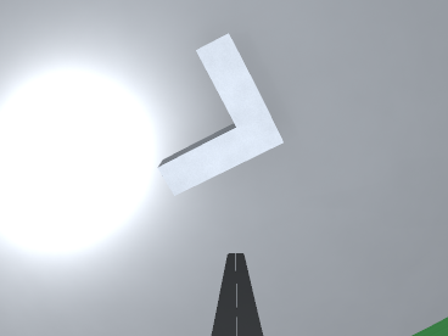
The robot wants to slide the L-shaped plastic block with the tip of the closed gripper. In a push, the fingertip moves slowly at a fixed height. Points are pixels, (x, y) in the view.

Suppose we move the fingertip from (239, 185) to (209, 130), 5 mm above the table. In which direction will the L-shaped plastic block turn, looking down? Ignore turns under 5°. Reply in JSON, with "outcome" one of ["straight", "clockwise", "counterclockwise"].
{"outcome": "clockwise"}
